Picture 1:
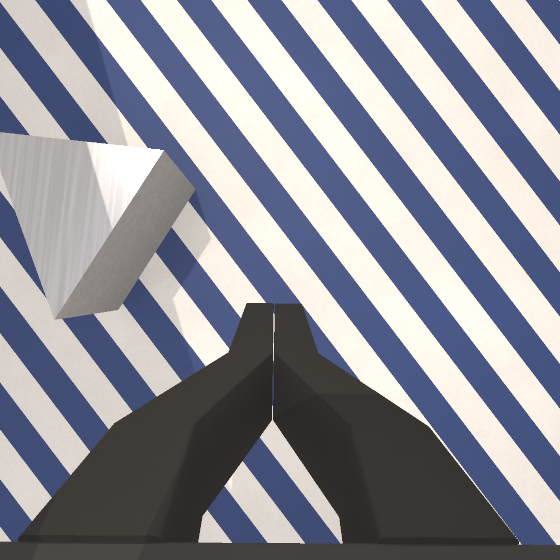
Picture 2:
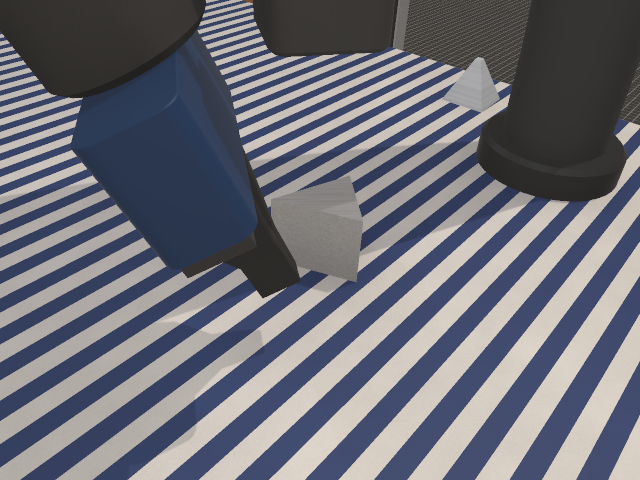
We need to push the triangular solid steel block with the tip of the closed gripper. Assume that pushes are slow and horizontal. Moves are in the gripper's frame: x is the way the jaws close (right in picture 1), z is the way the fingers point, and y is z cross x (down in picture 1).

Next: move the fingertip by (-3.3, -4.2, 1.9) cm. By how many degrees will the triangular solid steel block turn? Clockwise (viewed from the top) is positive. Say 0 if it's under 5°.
-37

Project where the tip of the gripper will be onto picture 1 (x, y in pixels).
(138, 142)

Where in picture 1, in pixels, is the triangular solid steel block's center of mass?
(103, 214)

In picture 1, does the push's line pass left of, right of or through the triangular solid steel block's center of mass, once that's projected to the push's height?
Right of it

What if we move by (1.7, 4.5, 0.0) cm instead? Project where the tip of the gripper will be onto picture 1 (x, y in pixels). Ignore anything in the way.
(330, 469)
